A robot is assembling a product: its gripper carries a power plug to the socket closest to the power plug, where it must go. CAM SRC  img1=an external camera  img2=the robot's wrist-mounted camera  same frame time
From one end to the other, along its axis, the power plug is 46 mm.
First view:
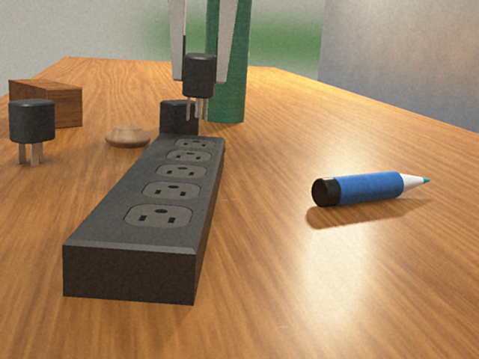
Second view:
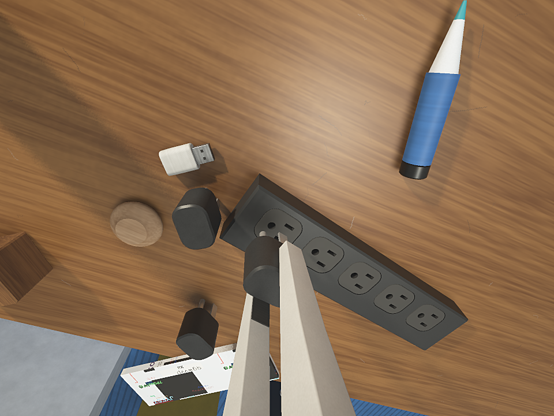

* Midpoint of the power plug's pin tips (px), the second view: [270, 237]
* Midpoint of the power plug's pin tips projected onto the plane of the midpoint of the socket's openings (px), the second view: [270, 225]
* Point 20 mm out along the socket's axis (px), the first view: [196, 115]
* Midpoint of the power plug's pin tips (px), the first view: [197, 119]
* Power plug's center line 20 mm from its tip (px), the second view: [272, 257]
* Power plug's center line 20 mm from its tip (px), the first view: [198, 91]
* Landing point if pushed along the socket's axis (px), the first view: [196, 141]
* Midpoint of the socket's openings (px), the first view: [195, 143]
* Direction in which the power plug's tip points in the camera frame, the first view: [-0.08, 0.95, 0.31]
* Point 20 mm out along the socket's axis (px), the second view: [279, 246]
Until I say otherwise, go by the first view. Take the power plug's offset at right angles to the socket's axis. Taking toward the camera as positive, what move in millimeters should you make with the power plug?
7 mm
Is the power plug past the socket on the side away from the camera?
Yes
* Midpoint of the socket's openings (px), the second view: [278, 229]
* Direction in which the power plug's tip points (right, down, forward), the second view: [-0.07, -0.47, 0.88]
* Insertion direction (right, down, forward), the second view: [-0.03, -0.46, 0.89]
